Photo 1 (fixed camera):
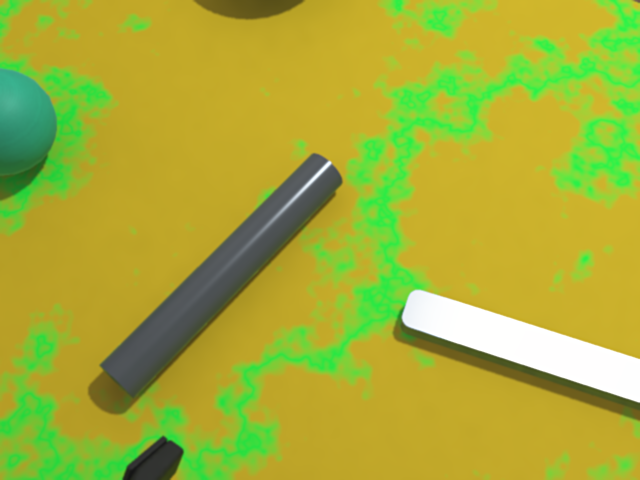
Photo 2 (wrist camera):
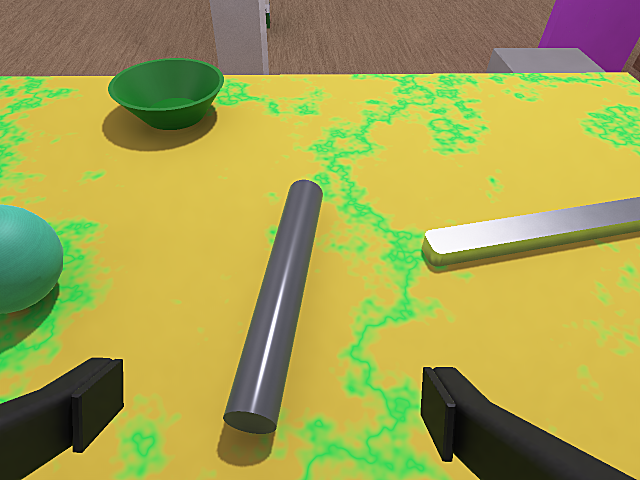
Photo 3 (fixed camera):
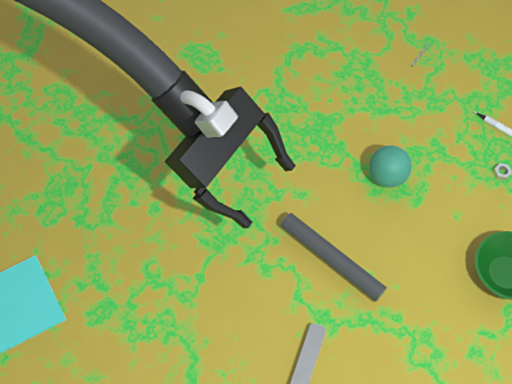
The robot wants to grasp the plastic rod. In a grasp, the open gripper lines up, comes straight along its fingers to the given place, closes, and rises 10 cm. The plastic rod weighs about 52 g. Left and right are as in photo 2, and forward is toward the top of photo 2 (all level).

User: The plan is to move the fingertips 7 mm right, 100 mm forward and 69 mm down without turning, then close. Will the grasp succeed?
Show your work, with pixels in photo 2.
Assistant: Open fingertips: (232, 266) and (379, 271)
Their height above the table: 12 mm
Way in: clear.
The fingers overlap it by 24 mm from their tips.
Width at the pads: 22 mm
Once gripped, the pads press on it about 5° from head-on.
Weight: about 52 g
Center of mass: (284, 282)
The pads can hold that.
Answer: Yes

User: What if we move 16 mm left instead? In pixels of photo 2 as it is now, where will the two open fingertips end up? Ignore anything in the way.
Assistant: (65, 382) and (363, 389)

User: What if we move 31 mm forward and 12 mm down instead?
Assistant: (163, 311) and (399, 318)

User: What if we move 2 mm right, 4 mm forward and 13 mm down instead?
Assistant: (147, 389) and (416, 396)

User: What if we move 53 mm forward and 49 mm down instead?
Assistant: (195, 319) and (379, 324)

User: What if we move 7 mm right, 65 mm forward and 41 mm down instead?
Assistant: (213, 286) and (394, 292)

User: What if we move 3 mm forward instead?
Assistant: (128, 371) and (419, 378)

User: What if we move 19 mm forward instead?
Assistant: (143, 323) and (411, 331)

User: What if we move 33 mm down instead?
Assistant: (153, 429) and (401, 435)
